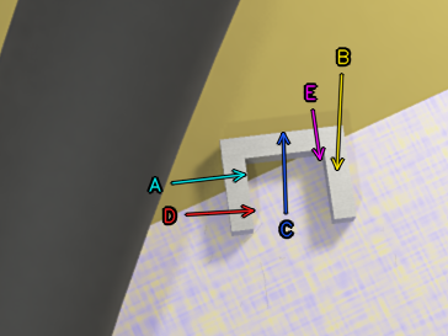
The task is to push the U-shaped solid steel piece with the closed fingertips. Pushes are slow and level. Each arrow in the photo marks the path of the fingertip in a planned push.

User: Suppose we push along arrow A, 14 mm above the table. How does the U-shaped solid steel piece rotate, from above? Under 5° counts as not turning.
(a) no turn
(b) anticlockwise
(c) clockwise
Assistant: a
